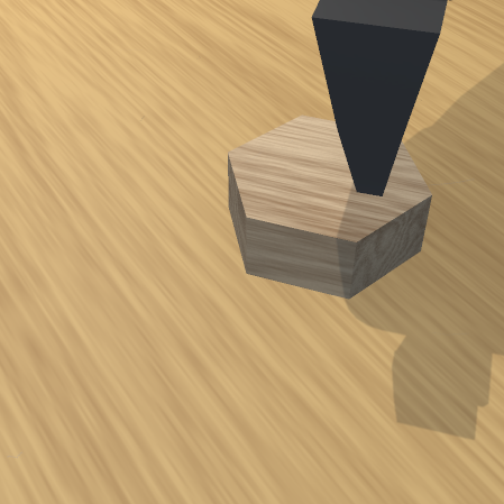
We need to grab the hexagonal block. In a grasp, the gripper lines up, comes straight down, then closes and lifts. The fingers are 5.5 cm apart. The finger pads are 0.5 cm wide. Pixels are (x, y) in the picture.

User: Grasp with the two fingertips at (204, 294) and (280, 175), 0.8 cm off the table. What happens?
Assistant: A finger hits the hexagonal block on the way in.
